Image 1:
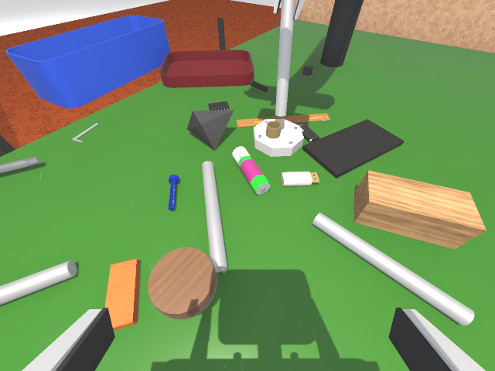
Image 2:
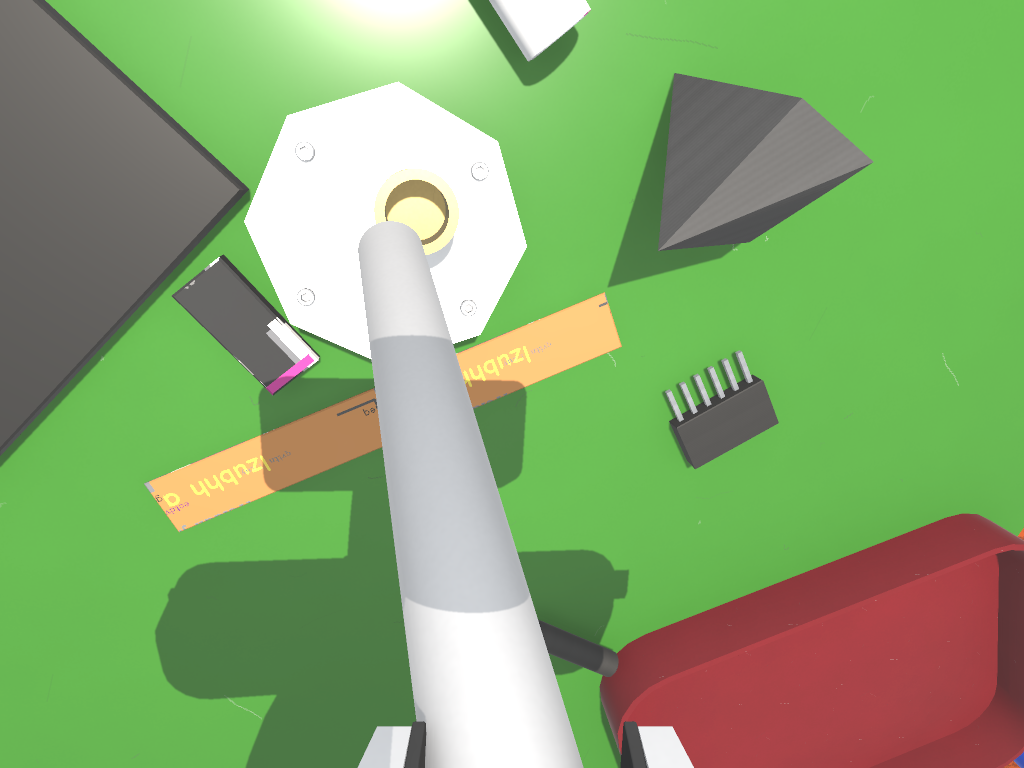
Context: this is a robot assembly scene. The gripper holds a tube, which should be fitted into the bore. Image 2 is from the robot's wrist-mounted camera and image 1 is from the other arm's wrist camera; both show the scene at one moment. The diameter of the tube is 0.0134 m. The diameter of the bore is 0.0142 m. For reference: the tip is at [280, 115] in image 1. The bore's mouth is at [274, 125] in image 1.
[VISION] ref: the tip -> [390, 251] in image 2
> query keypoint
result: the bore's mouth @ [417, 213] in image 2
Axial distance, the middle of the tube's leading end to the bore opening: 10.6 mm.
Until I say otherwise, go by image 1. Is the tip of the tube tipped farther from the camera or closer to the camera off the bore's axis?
Closer
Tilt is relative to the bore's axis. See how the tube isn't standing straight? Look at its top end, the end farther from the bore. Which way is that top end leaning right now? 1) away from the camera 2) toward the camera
1
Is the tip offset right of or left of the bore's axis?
Right
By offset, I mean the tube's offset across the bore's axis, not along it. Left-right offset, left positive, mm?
-6 mm
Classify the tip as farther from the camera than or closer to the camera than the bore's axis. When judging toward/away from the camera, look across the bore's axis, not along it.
Farther
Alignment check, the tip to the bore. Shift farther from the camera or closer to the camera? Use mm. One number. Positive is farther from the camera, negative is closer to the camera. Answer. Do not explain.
-7
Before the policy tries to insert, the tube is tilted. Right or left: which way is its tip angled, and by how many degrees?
Right, 4 degrees
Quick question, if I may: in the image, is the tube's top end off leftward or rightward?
It is off 4° leftward.
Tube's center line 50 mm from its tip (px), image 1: [283, 69]
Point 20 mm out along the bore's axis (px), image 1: [275, 110]
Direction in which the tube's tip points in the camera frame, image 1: [0.01, 0.87, 0.50]
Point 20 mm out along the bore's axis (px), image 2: [420, 220]
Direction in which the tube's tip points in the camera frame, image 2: [-0.25, -0.62, 0.75]
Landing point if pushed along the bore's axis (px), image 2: [391, 245]
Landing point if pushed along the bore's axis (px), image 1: [279, 122]
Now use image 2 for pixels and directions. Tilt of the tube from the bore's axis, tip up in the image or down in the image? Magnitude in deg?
Up, 19°
